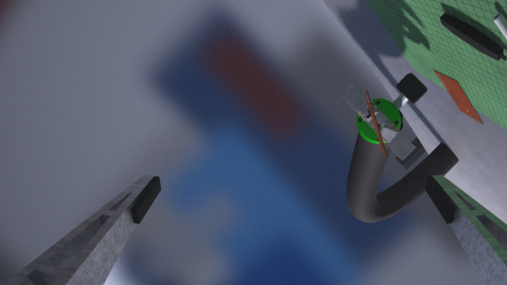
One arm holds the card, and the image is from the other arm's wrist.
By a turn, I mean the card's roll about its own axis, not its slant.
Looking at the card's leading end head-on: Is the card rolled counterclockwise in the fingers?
No
